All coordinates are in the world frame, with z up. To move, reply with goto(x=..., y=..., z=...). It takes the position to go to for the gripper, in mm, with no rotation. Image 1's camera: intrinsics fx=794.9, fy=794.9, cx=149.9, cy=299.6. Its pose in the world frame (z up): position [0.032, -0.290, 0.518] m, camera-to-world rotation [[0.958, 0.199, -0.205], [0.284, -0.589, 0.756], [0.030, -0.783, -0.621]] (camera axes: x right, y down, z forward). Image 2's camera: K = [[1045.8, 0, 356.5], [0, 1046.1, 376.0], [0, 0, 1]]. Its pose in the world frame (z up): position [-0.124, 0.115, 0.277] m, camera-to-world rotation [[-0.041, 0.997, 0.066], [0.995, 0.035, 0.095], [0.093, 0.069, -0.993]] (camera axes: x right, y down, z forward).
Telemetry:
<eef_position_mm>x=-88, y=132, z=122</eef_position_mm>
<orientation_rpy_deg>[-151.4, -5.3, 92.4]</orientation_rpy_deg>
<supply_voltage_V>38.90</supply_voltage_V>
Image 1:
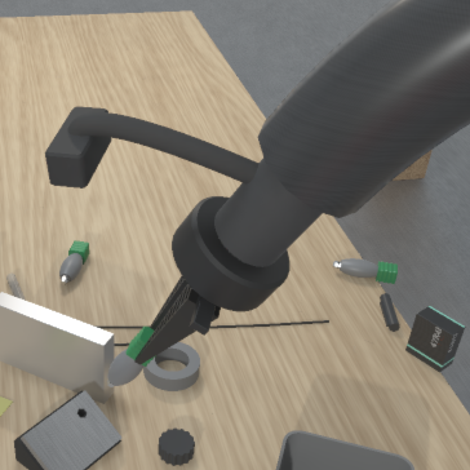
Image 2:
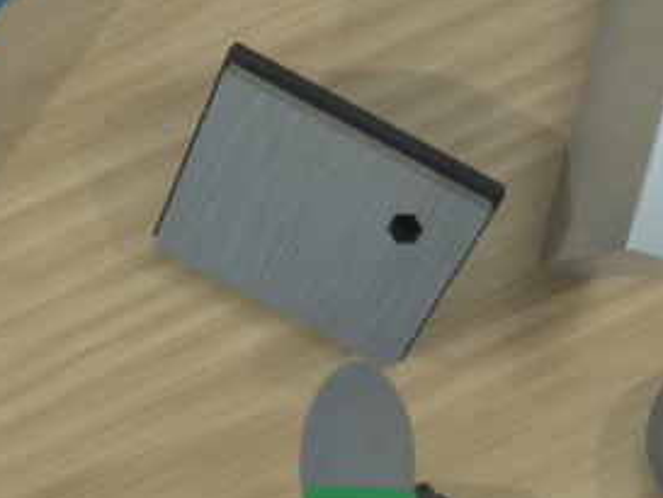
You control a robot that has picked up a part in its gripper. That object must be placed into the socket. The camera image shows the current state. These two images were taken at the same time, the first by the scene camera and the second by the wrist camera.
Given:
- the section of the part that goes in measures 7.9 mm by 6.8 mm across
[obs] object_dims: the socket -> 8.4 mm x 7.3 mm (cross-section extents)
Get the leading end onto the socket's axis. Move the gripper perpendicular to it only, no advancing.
goto(x=-86, y=133, z=121)
